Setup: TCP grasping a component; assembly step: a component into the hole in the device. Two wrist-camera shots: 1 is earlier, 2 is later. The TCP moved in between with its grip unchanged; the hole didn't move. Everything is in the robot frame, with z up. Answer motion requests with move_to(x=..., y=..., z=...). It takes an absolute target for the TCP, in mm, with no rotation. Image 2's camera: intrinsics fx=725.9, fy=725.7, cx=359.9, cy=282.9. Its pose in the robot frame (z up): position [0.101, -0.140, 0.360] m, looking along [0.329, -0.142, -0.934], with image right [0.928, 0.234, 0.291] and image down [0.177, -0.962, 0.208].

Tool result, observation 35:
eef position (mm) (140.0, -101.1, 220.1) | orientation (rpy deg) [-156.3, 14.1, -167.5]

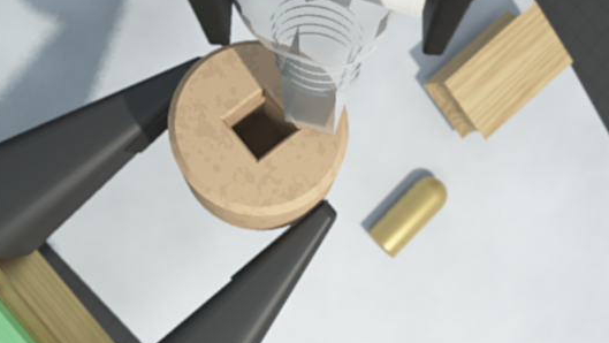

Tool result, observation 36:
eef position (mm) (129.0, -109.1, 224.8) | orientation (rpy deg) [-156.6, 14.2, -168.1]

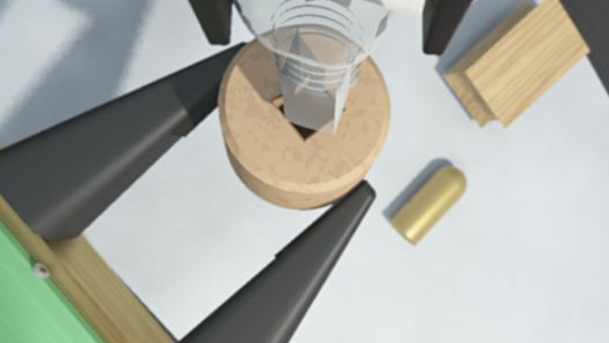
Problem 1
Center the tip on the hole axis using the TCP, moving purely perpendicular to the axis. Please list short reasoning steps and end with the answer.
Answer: Now at (129.0, -109.1, 224.8)
Move by (-2.4, 2.1, -1.1)
x: 129.0 - 2.4 = 126.6
y: -109.1 + 2.1 = -107.0
z: 224.8 - 1.1 = 223.7
Final answer: move_to(x=126.6, y=-107.0, z=223.7)

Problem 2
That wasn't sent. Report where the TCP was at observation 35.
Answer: (140.0, -101.1, 220.1)

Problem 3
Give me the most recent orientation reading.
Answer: [-156.6, 14.2, -168.1]

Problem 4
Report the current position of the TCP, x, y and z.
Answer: (129.0, -109.1, 224.8)
